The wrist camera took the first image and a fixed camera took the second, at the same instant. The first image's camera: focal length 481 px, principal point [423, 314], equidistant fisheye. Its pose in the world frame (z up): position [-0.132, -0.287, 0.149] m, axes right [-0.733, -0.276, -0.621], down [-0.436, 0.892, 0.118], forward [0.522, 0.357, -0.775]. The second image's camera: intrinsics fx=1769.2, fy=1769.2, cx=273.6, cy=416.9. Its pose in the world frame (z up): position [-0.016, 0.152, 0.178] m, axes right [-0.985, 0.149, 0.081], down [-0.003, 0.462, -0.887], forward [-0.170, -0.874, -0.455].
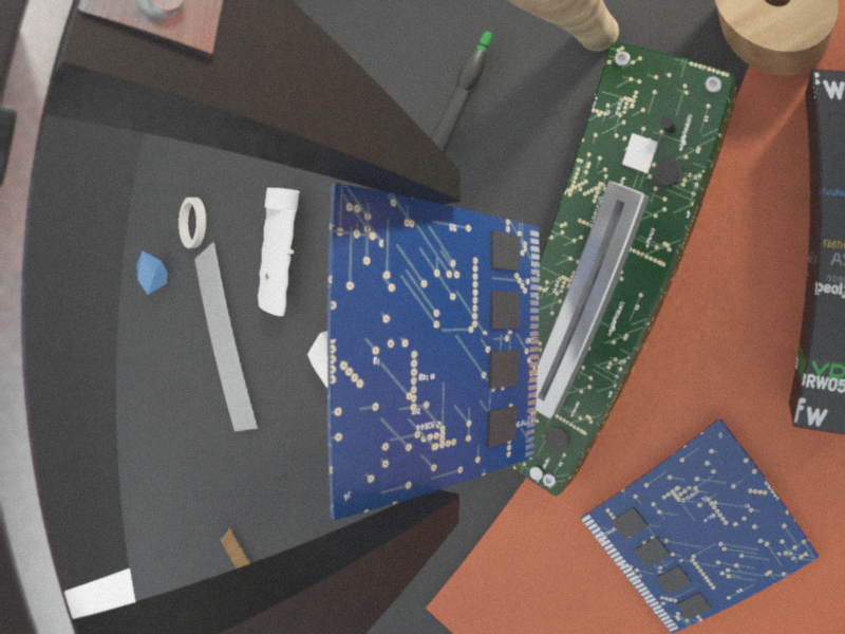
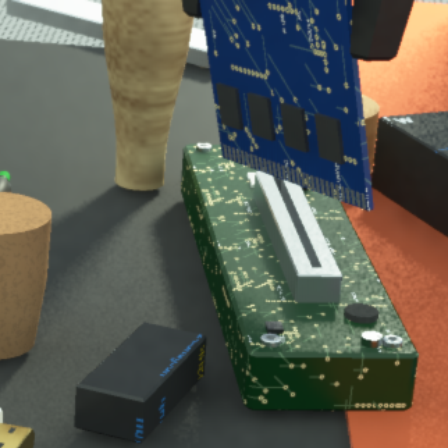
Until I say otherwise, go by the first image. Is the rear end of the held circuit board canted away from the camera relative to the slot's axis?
Yes
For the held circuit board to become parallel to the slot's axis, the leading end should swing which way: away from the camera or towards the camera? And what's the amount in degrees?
Away, 7°
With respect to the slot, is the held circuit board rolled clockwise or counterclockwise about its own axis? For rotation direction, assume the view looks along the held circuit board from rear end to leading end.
Counterclockwise
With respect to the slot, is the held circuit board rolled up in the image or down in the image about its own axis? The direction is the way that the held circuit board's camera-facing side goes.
Up
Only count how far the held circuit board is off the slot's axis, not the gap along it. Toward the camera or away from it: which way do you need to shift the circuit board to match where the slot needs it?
Toward
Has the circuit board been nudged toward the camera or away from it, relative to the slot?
Away from it
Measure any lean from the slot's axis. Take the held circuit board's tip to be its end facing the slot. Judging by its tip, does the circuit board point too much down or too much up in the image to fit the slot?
down
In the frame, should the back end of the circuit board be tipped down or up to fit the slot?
down
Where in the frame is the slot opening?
[580, 306]
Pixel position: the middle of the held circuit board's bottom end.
[536, 343]
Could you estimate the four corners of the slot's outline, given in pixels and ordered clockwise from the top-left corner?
[616, 200], [624, 203], [544, 401], [537, 397]
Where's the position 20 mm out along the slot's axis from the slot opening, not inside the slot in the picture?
[553, 314]
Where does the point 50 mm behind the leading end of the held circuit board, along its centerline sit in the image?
[383, 353]
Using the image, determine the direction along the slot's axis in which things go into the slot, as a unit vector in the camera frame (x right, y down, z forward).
[0.62, -0.12, 0.77]
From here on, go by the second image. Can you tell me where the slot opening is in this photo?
[296, 219]
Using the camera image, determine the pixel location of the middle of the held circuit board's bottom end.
[294, 182]
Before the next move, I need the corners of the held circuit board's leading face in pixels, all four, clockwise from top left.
[224, 158], [230, 157], [371, 208], [365, 210]
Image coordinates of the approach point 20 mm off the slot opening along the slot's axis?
[303, 142]
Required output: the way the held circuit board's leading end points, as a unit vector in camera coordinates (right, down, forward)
[0.12, 0.89, 0.45]
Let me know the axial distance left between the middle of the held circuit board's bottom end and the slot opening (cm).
1.36 cm
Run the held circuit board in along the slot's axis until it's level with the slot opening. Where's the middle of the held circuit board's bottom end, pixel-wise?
[289, 235]
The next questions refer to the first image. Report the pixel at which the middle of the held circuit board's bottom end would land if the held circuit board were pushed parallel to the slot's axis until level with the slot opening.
[556, 335]
